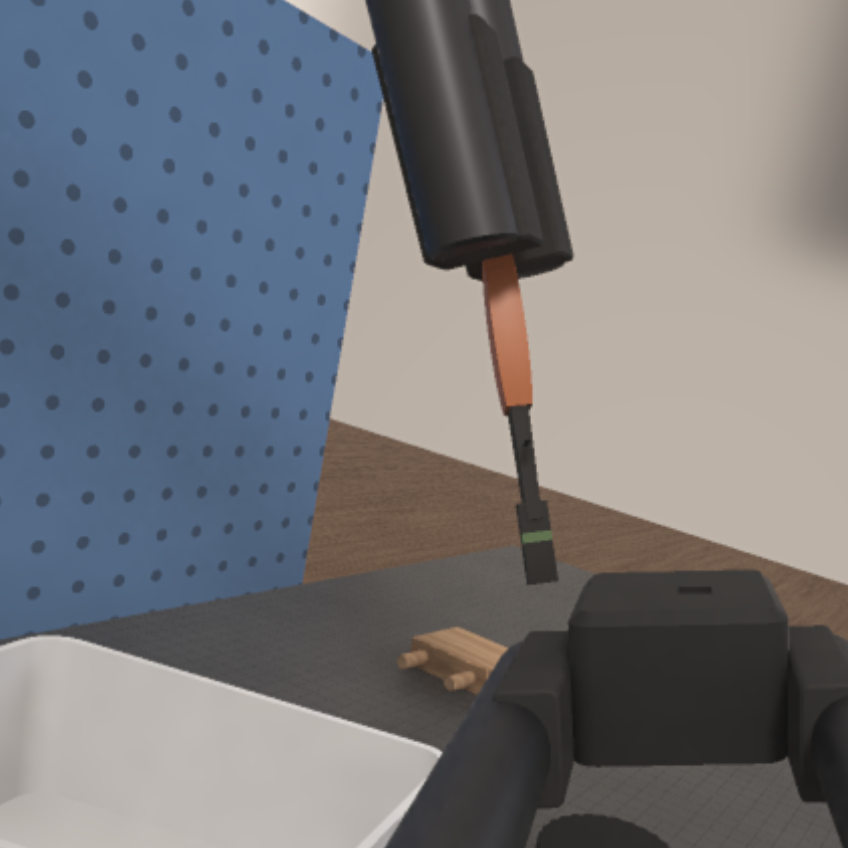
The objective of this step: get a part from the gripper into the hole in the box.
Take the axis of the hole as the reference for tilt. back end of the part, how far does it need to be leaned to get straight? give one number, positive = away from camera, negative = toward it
-11°

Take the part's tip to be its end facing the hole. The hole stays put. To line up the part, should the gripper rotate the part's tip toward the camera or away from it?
Rotate the tip 11° away from the camera.

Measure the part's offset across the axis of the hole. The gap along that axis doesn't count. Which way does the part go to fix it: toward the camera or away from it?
Toward the camera, 7 mm.

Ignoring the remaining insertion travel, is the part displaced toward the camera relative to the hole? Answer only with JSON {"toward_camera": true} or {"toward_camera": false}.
{"toward_camera": false}

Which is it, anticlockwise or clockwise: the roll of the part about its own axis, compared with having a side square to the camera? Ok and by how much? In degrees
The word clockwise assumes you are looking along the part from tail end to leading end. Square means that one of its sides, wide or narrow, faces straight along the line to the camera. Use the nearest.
Can't tell exactly from this view: probably between 1° anticlockwise and 34° anticlockwise. I'd look again from closer, or from another side.

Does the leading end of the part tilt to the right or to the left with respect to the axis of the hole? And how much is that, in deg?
right, 6°

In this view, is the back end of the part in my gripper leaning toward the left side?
Yes

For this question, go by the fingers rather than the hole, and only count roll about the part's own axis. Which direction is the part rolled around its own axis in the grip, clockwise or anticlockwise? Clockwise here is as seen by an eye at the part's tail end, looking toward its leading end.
anticlockwise

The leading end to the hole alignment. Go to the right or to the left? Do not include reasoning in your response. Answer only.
right

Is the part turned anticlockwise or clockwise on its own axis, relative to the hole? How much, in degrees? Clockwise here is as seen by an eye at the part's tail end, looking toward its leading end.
Unclear from this view: probably between 10° clockwise and 23° anticlockwise. I'd look again from closer, or from another side.
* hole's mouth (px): (695, 590)
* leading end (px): (542, 583)
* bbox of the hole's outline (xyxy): [678, 586, 712, 594]
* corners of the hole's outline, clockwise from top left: (678, 587), (711, 586), (712, 593), (678, 594)
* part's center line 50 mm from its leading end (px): (501, 296)
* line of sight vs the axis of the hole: 78°

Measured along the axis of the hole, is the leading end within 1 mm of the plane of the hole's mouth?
yes
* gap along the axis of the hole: 1 mm
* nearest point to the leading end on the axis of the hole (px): (694, 585)
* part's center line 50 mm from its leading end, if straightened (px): (527, 282)
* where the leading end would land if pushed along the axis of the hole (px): (542, 587)
